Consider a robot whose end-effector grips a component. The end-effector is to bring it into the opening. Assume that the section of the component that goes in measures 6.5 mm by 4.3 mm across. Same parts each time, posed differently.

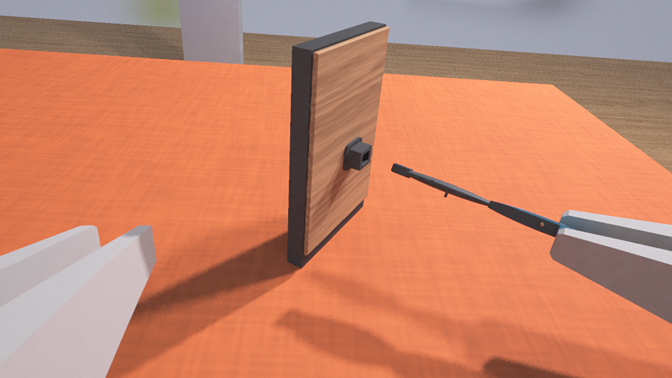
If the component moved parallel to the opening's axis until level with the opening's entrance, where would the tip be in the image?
(363, 157)

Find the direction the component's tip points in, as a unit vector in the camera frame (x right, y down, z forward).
[-0.87, -0.37, 0.33]

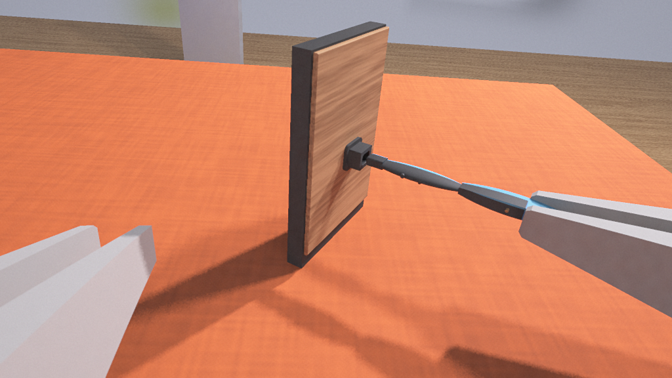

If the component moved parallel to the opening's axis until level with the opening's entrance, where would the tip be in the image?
(365, 157)

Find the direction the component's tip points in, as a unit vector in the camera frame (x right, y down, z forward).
[-0.87, -0.31, 0.39]

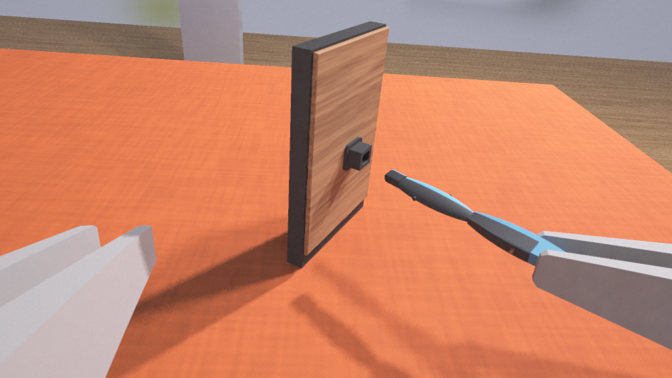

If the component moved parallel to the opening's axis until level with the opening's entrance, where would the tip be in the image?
(364, 167)

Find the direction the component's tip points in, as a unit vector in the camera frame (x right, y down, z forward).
[-0.70, -0.41, 0.58]

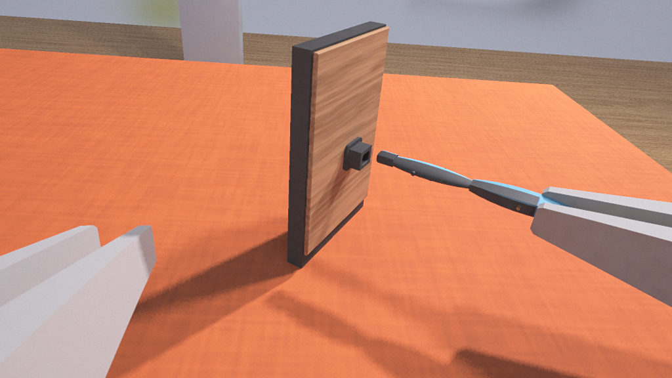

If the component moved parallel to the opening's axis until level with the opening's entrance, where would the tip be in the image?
(369, 152)

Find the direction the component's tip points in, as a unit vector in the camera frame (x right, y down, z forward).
[-0.87, -0.31, 0.39]

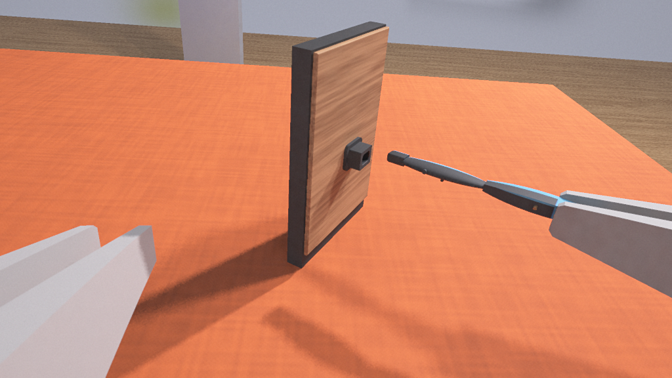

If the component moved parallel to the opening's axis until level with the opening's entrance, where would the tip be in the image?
(367, 148)

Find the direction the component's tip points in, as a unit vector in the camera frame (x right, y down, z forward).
[-0.84, -0.31, 0.44]

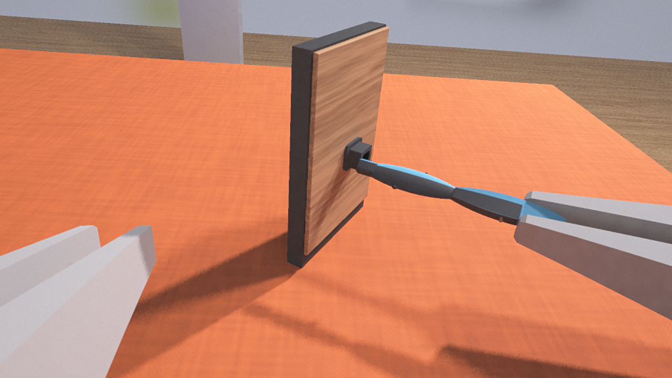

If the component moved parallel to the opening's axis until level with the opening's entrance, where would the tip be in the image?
(357, 165)

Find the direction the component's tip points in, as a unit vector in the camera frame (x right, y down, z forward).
[-0.91, -0.29, 0.30]

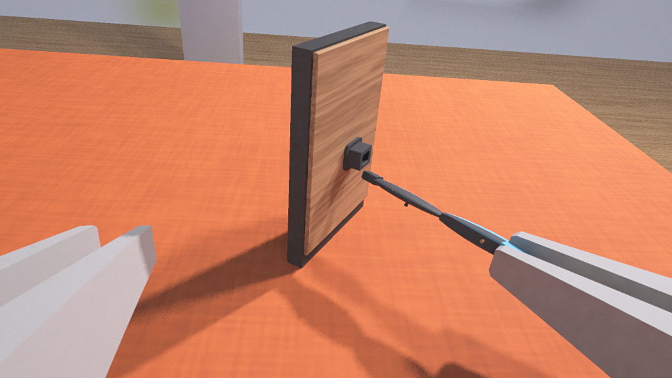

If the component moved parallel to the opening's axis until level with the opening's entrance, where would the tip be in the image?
(363, 173)

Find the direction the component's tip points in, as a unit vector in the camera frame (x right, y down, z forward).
[-0.71, -0.42, 0.57]

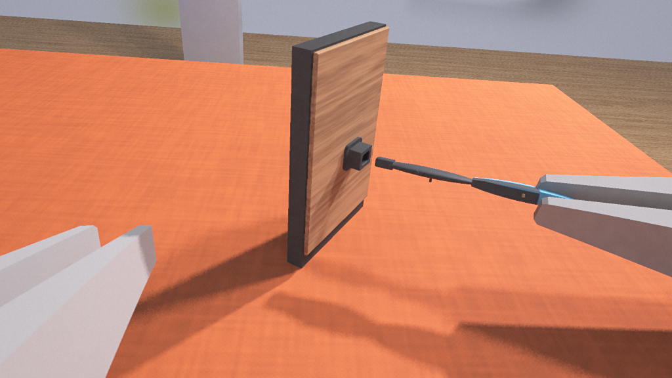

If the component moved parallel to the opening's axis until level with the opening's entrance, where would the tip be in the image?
(365, 157)

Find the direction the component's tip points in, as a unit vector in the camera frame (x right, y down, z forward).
[-0.95, -0.22, 0.23]
